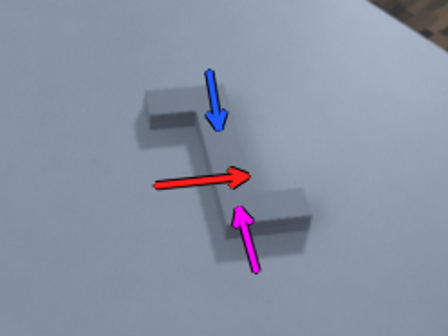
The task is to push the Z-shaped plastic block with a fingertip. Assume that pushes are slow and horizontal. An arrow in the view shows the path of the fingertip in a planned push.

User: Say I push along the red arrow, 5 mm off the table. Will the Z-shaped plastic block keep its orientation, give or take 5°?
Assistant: No.
